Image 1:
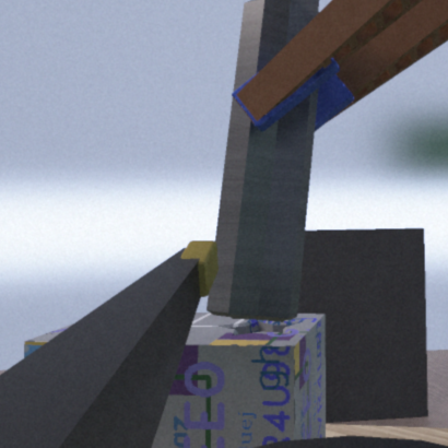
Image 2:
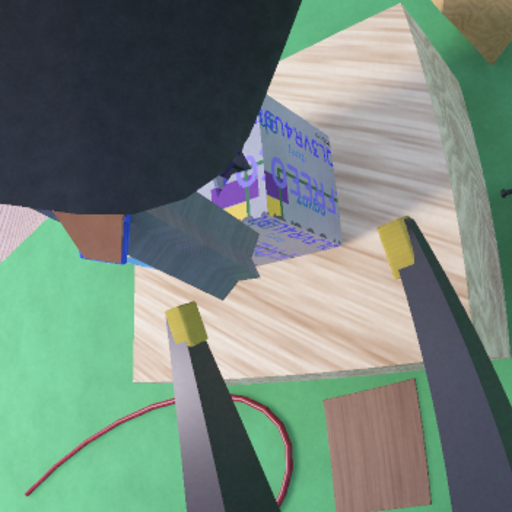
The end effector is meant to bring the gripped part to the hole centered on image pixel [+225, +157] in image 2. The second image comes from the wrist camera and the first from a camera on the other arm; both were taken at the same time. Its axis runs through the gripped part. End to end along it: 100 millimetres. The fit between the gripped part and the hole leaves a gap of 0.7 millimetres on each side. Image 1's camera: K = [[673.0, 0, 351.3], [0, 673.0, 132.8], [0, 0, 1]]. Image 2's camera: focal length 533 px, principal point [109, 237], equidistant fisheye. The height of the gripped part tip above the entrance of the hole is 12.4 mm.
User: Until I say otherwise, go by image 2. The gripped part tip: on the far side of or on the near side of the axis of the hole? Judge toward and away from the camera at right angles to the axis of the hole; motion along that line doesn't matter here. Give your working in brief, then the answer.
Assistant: Image 2: tip at [235, 264], hole at [225, 157]
Image 1: tip at [253, 318], hole at [260, 326]
Let g be the gap along the axis, d the offset away from image 2's camera, and s the offset downward in image 2
s ≈ 37.9 mm
In image 2 it looks -20.0 mm out along the axis: 0.71 g + 0.7 d - 0.08 s = -20.0
In image 1 it looks 2.3 mm out along the axis: 0.98 g + 0.14 d - 0.13 s = 2.3
Solving: g = 12.7 mm, d = -37.1 mm
So: near side
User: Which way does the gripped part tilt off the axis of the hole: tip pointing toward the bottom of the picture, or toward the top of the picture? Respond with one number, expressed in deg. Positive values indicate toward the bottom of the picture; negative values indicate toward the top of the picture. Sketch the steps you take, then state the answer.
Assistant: Tip at [235, 264]
30 mm back along its center line: [182, 234]
If it were straight, that would be at [177, 248]
The difference has a component of 15.1 px toward the top of the picture
At about 3.05 px/mm, that's 15.1 / 3.05 = 5.0 mm
Its tail end leans asin(5.0 / 30) = 10° that way, so its tip points toward the bottom of the picture
So: +10
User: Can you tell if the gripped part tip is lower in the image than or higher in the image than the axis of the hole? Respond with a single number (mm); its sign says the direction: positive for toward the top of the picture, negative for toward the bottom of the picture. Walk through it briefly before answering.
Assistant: Tip at [235, 264], hole at [225, 157]
Gap along the axis ≈ 12.4 mm
Pushed straight in, it lands at [255, 269]
Its miss has a component of 93.8 px toward the bottom of the picture
Scale that way ≈ 2.48 px/mm
Offset = 93.8 / 2.48 = 37.8 mm
So: -37.8
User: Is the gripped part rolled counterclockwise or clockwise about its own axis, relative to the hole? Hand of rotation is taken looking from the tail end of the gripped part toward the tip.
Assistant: counterclockwise
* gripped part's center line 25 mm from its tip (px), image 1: [262, 233]
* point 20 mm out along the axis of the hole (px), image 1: [260, 271]
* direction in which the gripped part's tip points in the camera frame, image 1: [-0.08, 0.97, -0.23]
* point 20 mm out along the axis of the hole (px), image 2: [193, 142]
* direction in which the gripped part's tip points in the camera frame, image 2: [0.73, 0.36, 0.58]
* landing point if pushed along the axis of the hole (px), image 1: [253, 362]
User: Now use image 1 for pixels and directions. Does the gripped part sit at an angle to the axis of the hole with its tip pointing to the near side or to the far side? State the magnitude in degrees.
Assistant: 7° to the near side
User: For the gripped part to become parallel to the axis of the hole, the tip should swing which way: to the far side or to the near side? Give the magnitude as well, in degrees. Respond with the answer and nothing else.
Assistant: 7° to the far side
